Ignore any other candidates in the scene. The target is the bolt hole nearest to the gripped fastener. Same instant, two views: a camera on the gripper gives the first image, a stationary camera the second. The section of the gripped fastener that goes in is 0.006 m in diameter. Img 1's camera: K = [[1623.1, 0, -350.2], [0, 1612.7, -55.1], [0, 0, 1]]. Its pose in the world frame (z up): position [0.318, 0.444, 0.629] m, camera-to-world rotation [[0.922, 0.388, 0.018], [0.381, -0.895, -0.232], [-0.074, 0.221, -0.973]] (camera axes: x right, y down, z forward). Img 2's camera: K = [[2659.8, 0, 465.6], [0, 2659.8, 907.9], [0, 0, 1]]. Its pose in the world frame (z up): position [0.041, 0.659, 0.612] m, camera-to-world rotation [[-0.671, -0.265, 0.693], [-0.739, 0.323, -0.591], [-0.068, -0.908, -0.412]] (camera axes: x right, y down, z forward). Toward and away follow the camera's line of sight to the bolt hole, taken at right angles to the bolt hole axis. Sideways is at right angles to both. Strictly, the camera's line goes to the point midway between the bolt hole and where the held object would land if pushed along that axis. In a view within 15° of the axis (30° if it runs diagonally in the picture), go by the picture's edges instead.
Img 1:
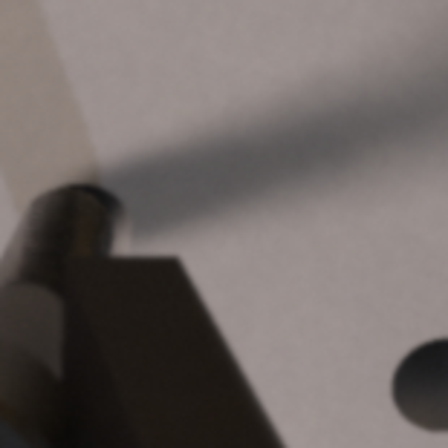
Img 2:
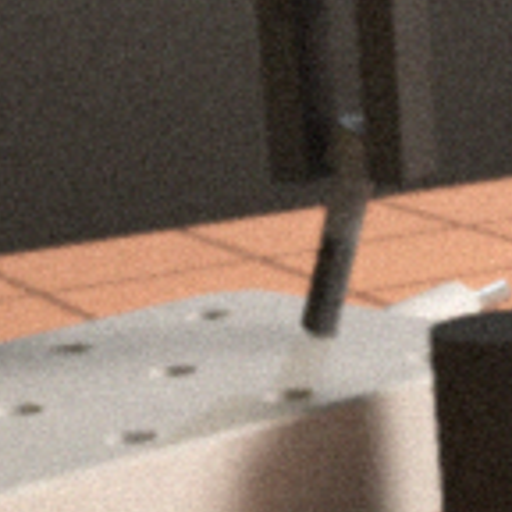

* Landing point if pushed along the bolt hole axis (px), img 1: (65, 222)
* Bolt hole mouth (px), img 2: (316, 335)
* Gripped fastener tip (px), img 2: (318, 329)
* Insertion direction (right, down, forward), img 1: [0.07, -0.22, 0.97]
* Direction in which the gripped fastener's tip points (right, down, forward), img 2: [-0.25, 0.83, 0.50]
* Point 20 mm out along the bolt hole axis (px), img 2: (303, 198)
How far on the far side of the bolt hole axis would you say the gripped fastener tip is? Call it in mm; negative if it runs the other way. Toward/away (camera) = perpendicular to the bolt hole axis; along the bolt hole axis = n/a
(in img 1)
-1.0
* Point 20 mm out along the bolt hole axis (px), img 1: (146, 377)
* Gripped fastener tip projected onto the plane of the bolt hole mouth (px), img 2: (319, 336)
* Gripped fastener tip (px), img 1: (68, 228)
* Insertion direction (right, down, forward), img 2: [0.07, 0.91, 0.41]
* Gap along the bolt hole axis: 1.0 mm
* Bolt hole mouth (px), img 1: (78, 232)
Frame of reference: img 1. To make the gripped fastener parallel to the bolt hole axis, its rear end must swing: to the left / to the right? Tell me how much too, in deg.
18.2° right
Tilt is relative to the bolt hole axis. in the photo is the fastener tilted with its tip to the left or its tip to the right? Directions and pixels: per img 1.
right
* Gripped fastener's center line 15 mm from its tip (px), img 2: (341, 232)
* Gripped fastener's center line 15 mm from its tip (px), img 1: (23, 331)
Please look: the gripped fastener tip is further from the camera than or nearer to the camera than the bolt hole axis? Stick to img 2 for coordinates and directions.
Nearer
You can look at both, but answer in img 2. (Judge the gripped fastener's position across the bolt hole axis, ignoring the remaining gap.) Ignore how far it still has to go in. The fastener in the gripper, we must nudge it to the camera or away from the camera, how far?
Away from the camera, 1.0 mm.
